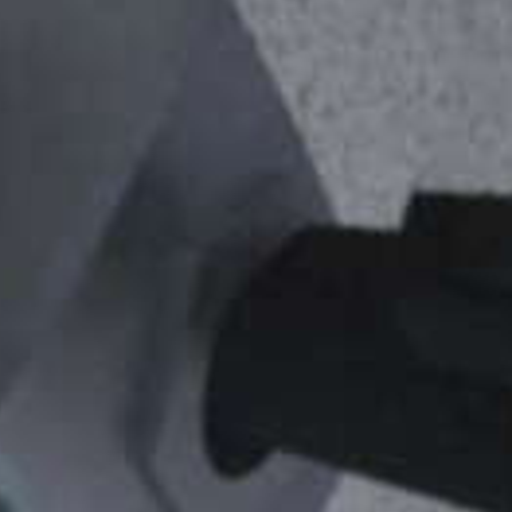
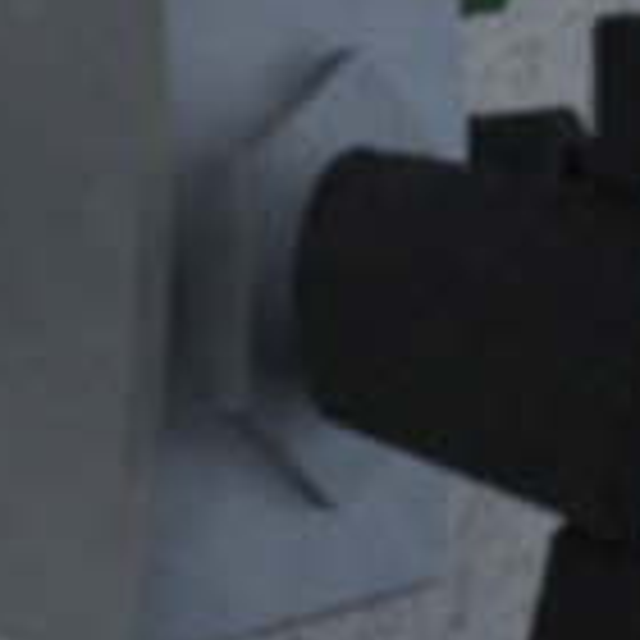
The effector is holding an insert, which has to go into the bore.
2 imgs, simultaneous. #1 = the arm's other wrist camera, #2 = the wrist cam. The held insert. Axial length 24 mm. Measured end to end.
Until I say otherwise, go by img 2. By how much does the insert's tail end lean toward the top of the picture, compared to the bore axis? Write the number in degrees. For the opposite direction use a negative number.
-10
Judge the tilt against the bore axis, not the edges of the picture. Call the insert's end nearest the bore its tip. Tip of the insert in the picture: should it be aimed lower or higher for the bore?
lower
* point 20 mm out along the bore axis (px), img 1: [470, 435]
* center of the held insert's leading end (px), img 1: [310, 339]
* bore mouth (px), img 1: [262, 369]
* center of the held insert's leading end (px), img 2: [375, 290]
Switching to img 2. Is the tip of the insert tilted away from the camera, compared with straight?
No
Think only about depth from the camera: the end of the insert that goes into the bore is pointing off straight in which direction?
Toward the camera
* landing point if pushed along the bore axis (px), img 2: [337, 289]
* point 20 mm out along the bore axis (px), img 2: [609, 285]
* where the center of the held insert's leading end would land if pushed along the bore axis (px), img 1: [278, 330]
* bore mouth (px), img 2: [363, 281]
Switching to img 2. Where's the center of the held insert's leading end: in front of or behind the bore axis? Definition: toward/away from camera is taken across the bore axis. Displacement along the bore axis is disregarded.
in front
